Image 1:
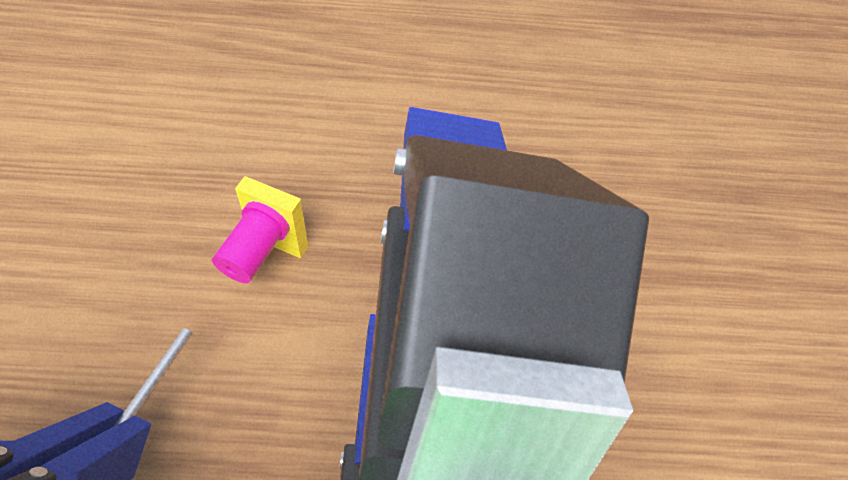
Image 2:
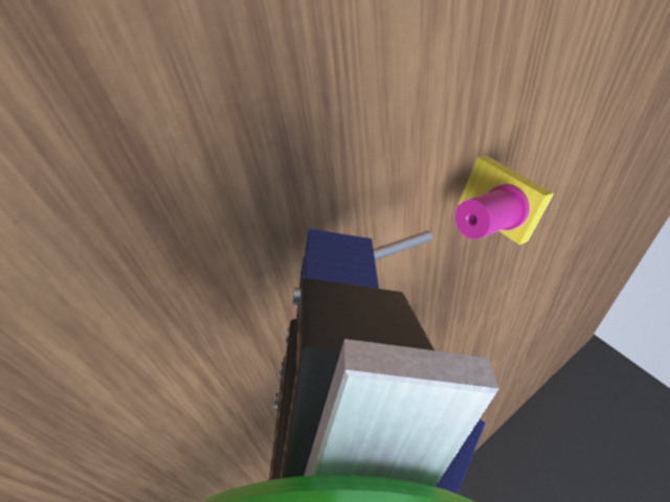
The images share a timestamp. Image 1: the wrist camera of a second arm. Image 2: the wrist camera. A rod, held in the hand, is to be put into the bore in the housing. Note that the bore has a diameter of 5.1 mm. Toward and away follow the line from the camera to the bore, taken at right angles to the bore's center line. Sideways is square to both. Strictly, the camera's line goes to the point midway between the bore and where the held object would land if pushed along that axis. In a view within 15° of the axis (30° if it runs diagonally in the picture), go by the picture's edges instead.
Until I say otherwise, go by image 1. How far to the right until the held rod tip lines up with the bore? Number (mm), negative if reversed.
0
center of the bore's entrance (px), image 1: (231, 270)
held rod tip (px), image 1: (187, 331)
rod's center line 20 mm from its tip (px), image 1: (157, 374)
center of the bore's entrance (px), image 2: (471, 219)
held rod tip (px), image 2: (427, 235)
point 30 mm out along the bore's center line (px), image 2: (429, 234)
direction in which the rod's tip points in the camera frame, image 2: [0.77, -0.25, 0.58]
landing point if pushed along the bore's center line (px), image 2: (472, 219)
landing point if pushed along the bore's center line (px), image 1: (230, 270)
